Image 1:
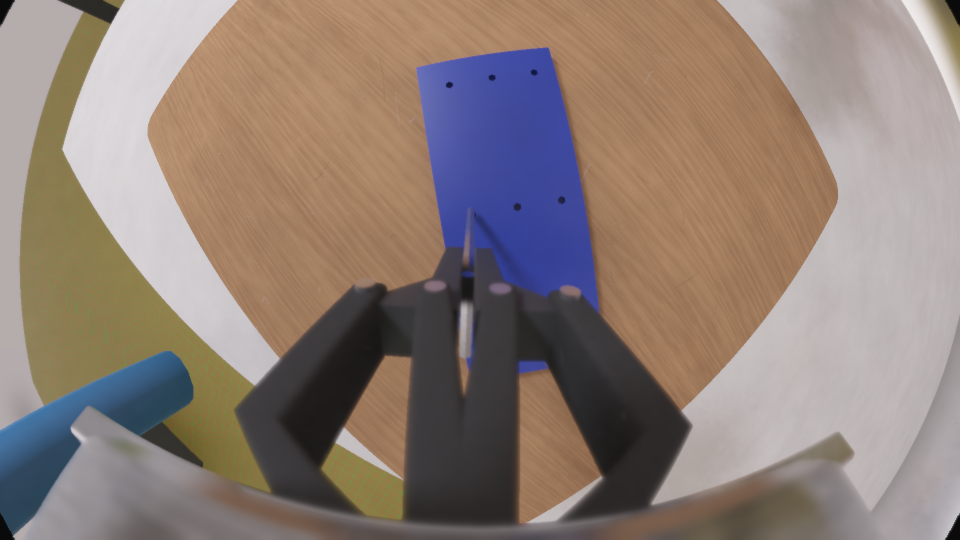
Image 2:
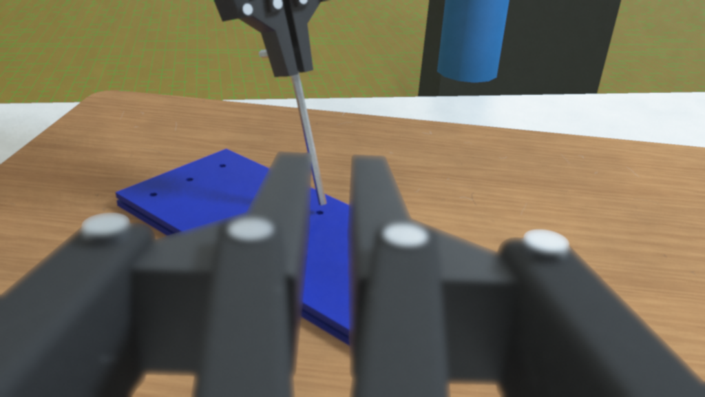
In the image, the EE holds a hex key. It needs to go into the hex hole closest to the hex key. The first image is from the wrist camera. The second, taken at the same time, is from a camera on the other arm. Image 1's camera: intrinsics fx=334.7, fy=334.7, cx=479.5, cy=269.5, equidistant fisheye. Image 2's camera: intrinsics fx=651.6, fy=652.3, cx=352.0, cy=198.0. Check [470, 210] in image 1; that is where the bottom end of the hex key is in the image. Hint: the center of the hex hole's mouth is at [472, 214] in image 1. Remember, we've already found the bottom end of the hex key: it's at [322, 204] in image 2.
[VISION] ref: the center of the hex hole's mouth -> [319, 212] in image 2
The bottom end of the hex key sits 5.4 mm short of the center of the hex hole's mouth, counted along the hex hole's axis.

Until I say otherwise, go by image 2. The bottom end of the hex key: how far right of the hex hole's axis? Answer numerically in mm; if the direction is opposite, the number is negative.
1.3

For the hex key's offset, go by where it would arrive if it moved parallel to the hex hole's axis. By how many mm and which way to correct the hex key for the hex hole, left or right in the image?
1.3 mm left

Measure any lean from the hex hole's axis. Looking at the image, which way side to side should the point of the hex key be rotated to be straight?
Left

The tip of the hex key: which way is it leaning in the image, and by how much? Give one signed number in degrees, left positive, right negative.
-14°

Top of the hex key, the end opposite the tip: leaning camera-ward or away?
Away

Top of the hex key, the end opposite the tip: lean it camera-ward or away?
Camera-ward

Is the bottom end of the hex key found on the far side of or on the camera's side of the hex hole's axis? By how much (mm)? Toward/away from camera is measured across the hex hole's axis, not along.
1.1 mm to the camera's side

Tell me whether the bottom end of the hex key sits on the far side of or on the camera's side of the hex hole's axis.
camera's side

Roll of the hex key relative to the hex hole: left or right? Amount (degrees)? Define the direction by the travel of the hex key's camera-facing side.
Unclear from this view: somewhere between 23 degrees left and 8 degrees right. I'd look again from closer, or from another side.
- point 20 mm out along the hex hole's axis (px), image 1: [469, 212]
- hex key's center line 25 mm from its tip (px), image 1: [470, 226]
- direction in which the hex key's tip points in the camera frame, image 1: [-0.01, -0.42, 0.91]
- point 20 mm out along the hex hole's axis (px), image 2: [321, 176]
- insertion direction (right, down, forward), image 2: [-0.06, 0.87, 0.49]
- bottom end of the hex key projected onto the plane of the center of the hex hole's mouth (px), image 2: [322, 213]
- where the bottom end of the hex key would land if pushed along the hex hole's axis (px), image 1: [471, 211]

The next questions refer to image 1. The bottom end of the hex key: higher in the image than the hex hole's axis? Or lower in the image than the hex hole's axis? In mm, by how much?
1.7 mm higher

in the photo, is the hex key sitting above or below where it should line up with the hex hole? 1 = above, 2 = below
1
